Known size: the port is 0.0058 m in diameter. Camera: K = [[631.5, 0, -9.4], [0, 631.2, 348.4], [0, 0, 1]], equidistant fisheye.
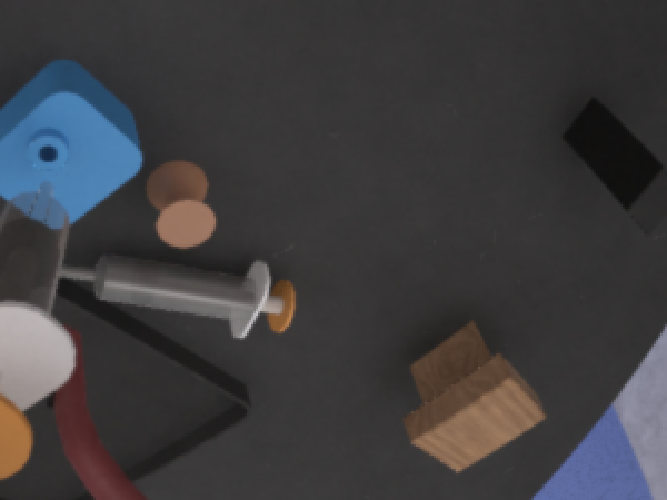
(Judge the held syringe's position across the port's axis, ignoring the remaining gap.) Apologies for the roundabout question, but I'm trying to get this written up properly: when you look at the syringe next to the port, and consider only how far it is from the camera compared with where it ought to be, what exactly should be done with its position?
Move it closer to the camera
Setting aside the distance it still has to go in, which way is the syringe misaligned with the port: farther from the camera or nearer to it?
Farther
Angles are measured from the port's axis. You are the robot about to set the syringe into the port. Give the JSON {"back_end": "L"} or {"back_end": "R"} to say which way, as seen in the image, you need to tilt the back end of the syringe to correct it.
{"back_end": "R"}
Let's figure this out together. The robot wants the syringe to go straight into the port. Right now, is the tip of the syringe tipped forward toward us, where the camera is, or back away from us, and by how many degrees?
Back away from us, 12 degrees.
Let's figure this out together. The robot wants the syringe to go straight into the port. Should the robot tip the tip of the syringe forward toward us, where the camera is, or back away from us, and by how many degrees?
Forward toward us, 12 degrees.
